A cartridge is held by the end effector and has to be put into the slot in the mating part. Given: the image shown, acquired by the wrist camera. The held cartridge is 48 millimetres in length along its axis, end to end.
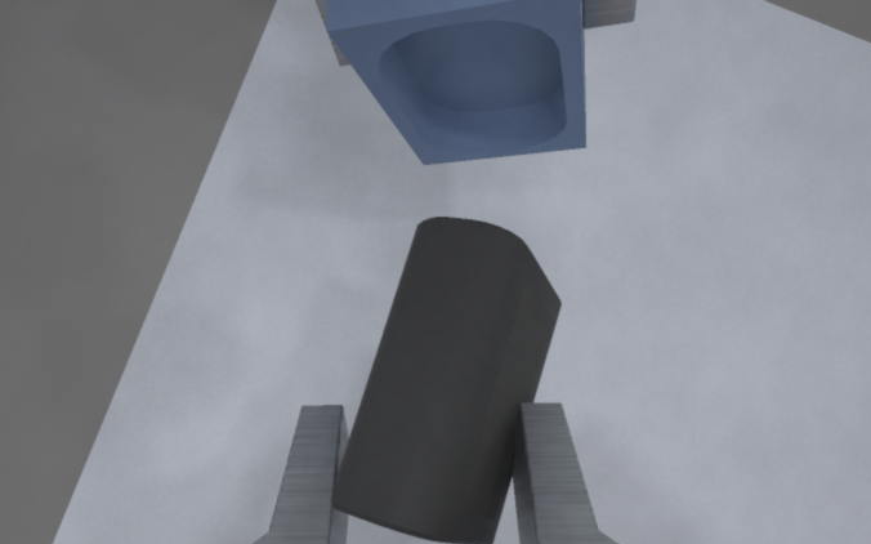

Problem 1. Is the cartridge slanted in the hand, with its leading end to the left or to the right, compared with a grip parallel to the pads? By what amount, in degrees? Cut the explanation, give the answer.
right, 18 degrees
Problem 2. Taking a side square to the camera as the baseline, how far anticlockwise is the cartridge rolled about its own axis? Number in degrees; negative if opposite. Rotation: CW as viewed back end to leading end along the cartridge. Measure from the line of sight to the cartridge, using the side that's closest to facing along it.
24
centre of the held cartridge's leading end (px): (495, 265)
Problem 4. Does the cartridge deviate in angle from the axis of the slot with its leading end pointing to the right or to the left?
right
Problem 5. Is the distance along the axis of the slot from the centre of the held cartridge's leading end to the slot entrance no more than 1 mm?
no
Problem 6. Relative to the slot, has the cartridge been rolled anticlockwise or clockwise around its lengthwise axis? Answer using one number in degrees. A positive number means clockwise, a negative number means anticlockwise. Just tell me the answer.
-11
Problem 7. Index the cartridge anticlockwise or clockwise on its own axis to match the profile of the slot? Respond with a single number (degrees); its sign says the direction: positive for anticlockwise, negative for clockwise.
-11
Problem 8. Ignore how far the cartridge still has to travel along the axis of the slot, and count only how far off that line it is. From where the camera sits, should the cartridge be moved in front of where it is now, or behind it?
in front
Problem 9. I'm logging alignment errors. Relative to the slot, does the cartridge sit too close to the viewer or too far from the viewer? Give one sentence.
It sits too far from the viewer.
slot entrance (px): (480, 100)
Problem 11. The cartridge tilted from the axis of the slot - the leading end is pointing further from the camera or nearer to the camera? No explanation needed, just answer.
further
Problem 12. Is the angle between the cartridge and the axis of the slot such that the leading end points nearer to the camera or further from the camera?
further
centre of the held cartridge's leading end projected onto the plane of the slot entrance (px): (493, 142)
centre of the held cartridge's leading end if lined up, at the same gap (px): (482, 243)
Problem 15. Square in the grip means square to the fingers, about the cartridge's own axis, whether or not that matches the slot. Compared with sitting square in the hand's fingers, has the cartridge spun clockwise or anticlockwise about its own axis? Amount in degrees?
anticlockwise, 23 degrees
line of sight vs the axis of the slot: 66 degrees
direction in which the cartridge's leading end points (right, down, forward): [0.30, -0.95, 0.12]
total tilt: 19 degrees
